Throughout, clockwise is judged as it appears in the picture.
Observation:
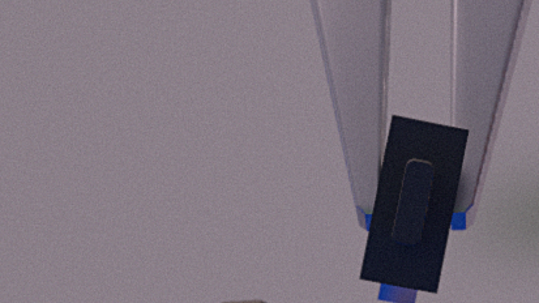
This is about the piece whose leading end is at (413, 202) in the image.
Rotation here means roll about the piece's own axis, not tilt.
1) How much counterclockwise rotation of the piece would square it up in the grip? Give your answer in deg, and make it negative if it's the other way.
12
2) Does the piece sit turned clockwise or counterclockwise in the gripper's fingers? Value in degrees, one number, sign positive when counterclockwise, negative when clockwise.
-12
